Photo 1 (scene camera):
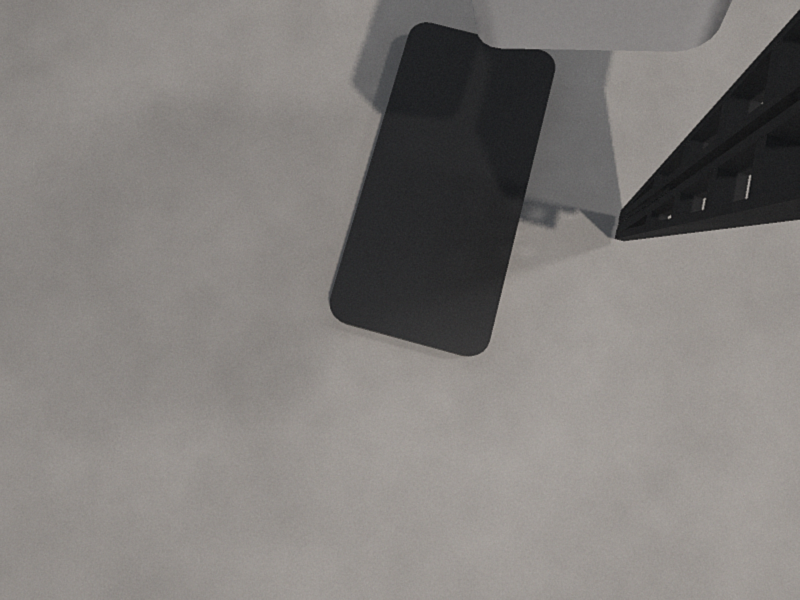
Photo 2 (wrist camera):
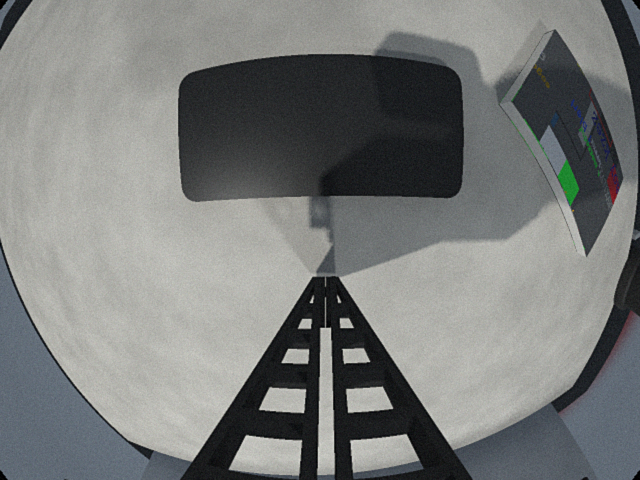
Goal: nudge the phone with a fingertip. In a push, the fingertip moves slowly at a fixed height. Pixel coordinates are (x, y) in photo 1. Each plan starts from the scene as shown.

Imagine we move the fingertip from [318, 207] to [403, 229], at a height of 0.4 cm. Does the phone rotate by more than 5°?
Yes

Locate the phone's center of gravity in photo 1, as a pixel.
[446, 183]

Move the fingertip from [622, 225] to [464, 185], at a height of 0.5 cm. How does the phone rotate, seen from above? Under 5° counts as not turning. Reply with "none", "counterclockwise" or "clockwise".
none

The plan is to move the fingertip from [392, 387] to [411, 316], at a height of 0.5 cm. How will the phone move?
It slides along with almost no turn.

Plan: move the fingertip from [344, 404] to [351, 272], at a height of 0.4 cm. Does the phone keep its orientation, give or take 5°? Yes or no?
No
